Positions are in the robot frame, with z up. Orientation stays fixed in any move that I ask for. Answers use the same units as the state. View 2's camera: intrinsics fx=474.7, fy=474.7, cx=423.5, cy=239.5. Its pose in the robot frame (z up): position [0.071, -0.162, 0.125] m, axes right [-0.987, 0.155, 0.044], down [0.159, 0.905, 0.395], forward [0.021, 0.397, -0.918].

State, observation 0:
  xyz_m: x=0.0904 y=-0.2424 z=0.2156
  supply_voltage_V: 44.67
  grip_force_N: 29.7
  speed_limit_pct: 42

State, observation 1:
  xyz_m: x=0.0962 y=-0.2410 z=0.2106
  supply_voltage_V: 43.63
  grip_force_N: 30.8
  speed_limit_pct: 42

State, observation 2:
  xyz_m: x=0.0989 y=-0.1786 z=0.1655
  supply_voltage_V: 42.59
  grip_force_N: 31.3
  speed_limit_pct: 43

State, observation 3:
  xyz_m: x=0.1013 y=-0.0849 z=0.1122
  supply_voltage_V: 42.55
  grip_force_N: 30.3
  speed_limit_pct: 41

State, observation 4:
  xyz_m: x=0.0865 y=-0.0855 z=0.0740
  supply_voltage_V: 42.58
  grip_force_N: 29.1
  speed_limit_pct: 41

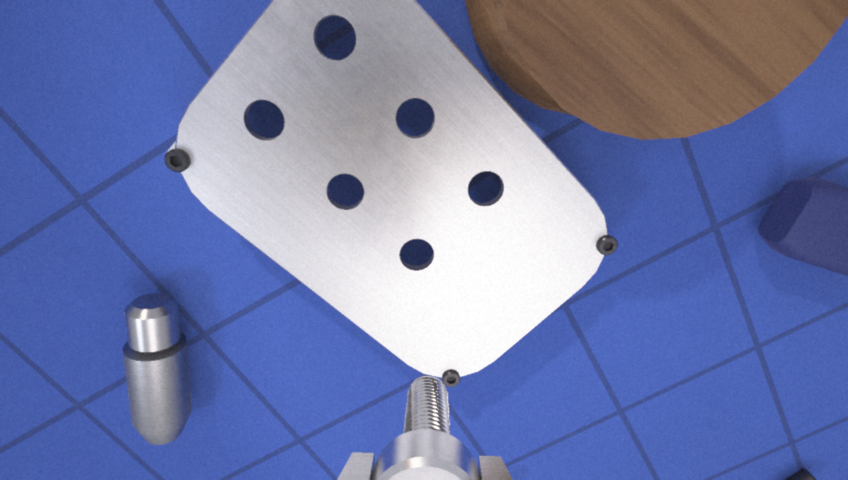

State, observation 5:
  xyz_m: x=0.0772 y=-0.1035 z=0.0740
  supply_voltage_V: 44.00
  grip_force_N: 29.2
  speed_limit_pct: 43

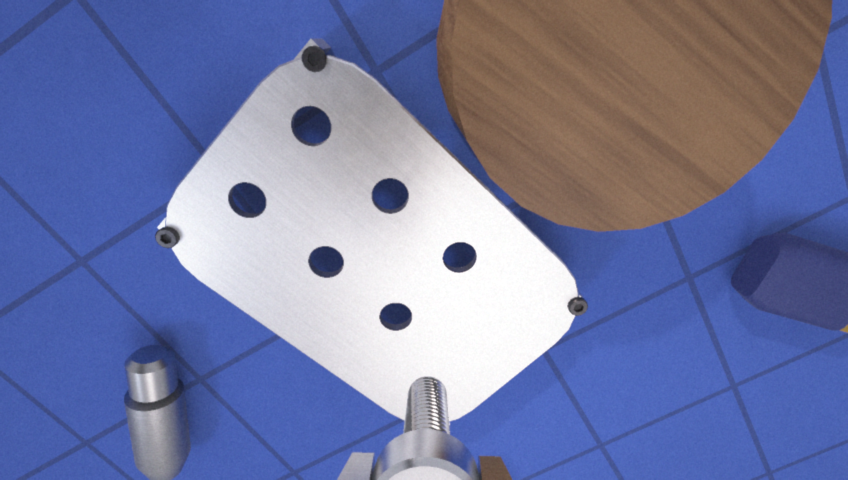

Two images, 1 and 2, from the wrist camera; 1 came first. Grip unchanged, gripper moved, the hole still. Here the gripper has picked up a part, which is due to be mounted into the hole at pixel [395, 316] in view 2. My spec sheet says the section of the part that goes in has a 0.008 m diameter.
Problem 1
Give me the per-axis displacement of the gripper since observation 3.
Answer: x=-0.0241 y=-0.0186 z=-0.0382
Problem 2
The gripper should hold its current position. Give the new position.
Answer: x=0.0772 y=-0.1035 z=0.0740
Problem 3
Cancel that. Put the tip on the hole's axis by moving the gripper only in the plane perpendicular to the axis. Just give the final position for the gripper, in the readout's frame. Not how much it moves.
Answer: x=0.0842 y=-0.1022 z=0.0740
